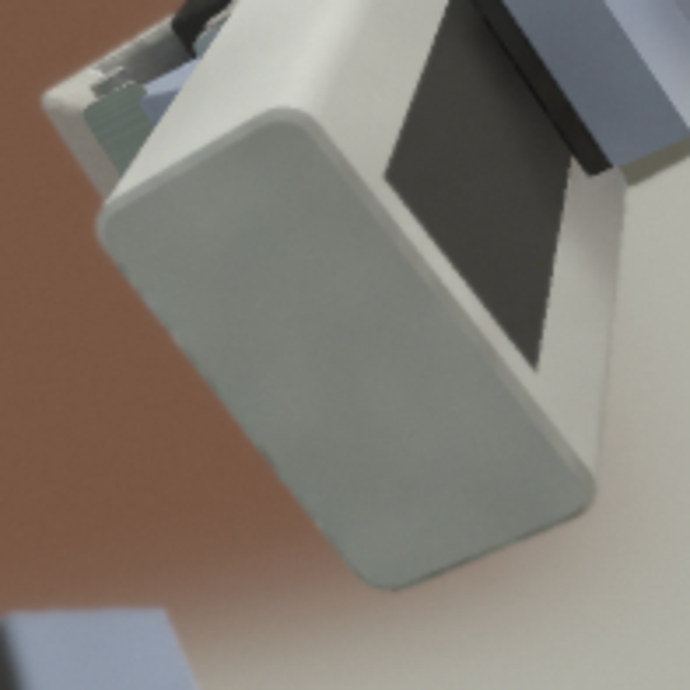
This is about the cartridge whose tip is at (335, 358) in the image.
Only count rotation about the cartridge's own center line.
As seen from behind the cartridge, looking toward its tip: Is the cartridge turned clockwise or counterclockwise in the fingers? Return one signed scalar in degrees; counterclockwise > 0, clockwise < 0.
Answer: -4

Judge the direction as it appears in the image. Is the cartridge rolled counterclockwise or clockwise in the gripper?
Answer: counterclockwise
